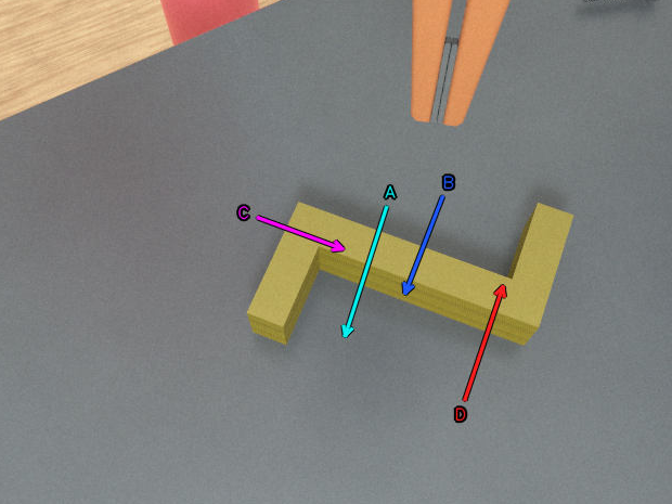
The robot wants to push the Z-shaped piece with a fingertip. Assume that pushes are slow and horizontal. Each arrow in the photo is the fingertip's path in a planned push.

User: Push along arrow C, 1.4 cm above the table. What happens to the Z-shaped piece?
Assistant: It slides along with almost no turn.

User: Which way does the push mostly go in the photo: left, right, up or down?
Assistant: right

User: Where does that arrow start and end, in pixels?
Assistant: From [258, 217] to [342, 248]
